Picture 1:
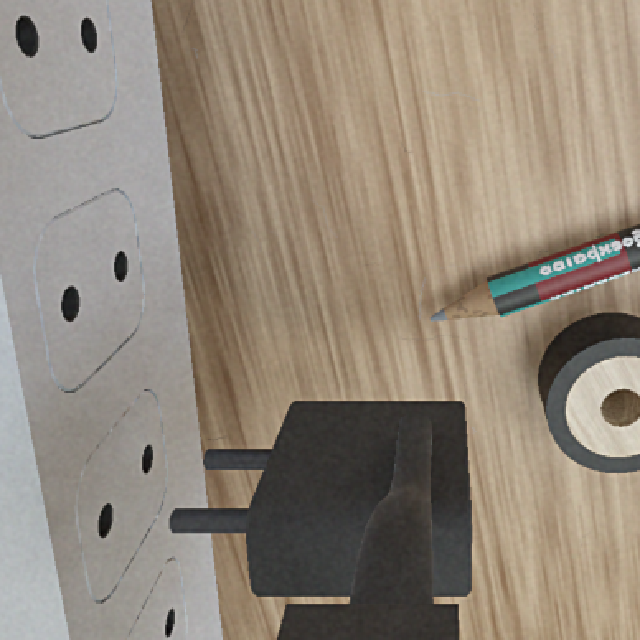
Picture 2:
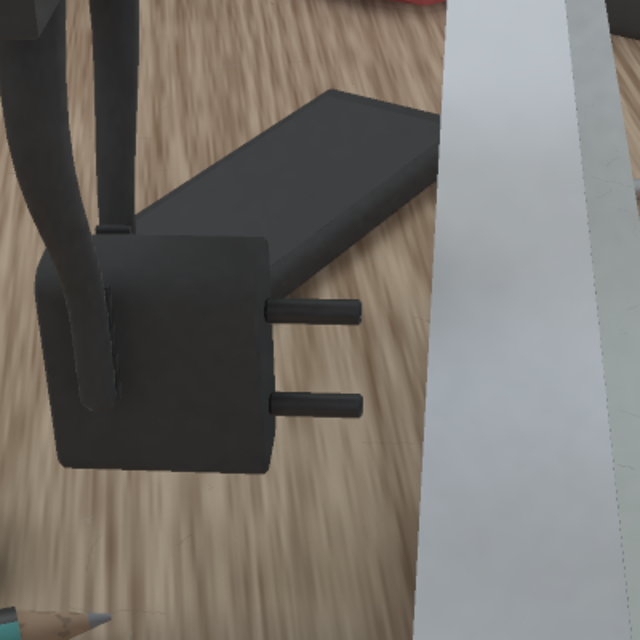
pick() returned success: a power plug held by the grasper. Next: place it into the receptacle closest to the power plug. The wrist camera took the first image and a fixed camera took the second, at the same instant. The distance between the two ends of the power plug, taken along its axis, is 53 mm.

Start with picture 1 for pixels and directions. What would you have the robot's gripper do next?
It's lined up and straight, so push it straight in.
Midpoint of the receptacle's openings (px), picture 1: [128, 488]
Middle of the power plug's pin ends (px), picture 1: [190, 488]
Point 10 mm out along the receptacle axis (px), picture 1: [180, 488]
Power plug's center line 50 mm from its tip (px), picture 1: [450, 488]
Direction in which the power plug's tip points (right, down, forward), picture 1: [-1.00, 0.00, 0.00]
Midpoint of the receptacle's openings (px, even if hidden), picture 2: [432, 362]
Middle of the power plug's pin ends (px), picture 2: [362, 360]
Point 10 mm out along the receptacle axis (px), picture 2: [373, 360]
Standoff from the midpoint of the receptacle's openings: 12.0 mm
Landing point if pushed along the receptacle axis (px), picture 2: [432, 362]
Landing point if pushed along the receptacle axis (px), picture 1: [128, 488]
